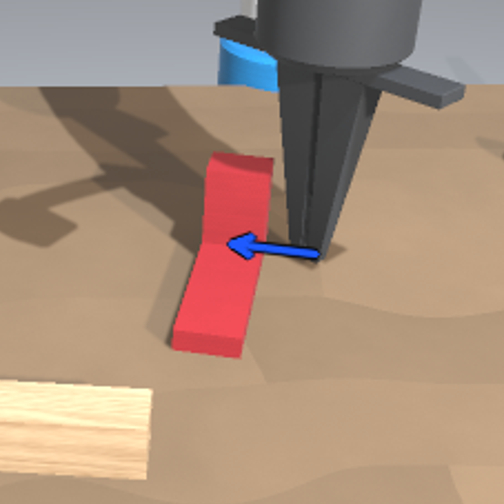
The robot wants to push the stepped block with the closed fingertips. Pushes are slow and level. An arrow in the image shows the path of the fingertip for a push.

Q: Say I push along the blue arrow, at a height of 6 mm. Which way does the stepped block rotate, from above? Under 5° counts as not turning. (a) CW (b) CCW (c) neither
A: b
